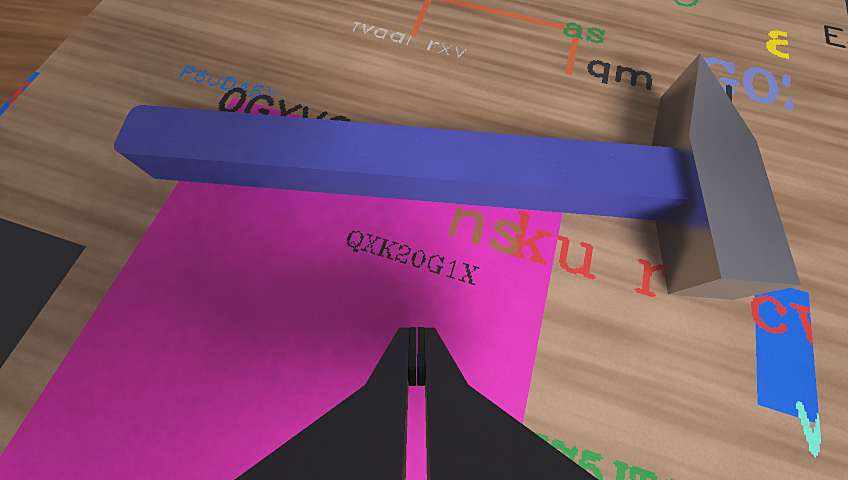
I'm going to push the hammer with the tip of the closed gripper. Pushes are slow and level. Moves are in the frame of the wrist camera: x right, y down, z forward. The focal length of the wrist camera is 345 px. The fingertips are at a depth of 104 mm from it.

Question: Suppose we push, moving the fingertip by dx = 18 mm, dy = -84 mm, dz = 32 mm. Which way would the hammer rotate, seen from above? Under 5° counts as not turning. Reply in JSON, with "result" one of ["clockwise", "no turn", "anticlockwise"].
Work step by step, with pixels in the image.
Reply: The push goes from (417, 334) to (463, 100).
In the image, it goes mostly up.
The center of mass is at (665, 187).
The push's line passes left of the center of mass.
Pushing up, left of the center of mass, turns it clockwise.
Answer: {"result": "clockwise"}
